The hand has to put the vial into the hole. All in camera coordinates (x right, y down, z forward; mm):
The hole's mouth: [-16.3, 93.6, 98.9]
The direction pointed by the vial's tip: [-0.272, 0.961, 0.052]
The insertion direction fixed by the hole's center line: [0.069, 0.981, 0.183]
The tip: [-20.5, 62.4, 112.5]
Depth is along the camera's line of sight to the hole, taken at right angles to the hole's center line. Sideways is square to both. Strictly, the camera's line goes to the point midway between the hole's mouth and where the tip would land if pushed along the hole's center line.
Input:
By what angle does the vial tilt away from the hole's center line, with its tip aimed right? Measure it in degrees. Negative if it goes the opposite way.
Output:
-21

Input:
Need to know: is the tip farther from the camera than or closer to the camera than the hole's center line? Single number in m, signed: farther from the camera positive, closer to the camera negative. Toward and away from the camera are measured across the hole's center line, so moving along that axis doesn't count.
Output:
0.019

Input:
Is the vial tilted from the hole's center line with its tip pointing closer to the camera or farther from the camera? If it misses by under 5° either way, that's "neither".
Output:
neither

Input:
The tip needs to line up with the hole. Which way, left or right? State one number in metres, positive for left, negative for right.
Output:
0.003
